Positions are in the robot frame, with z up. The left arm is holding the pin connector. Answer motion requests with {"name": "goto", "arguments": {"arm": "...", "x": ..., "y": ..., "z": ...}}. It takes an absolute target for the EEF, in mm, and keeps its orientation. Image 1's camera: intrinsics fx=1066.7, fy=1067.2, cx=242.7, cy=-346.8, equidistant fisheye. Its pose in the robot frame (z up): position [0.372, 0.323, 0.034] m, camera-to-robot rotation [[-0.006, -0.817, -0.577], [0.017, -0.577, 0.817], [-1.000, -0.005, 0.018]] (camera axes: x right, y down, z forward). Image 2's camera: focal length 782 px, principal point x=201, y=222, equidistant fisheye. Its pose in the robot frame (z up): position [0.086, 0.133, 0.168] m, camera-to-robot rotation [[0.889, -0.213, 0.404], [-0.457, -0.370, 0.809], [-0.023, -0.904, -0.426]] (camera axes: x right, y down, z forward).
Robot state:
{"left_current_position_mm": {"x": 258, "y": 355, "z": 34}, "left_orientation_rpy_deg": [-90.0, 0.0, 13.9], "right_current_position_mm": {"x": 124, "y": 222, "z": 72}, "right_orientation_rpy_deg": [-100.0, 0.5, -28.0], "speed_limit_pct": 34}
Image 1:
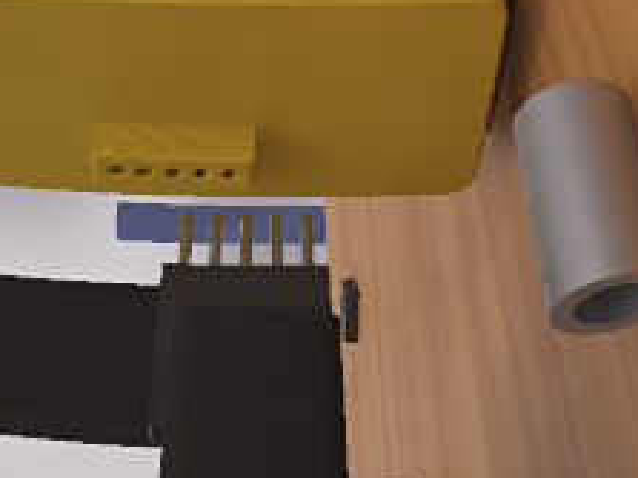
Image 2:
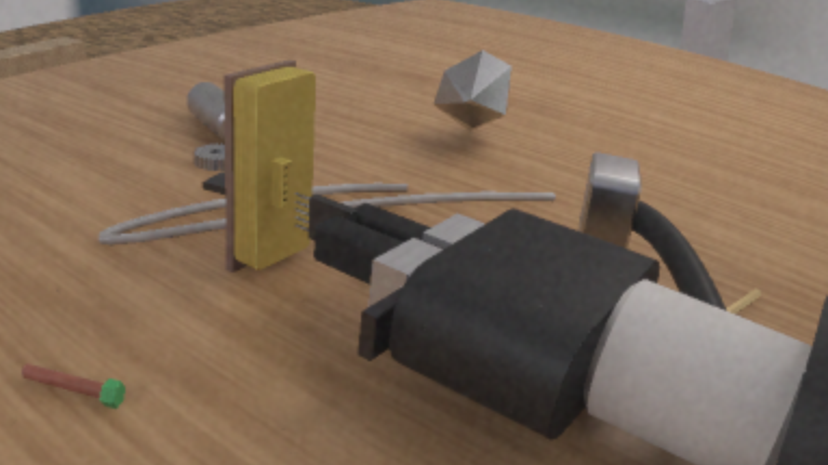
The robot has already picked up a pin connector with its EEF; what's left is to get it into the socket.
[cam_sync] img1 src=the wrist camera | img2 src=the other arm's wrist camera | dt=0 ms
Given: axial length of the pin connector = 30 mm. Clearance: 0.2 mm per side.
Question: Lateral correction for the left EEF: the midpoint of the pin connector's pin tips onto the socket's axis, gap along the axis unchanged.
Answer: {"name": "goto", "arguments": {"arm": "left", "x": 258, "y": 355, "z": 43}}
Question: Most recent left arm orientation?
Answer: [-90.0, 0.0, 13.9]
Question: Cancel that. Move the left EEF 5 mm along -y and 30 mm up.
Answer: {"name": "goto", "arguments": {"arm": "left", "x": 258, "y": 350, "z": 64}}
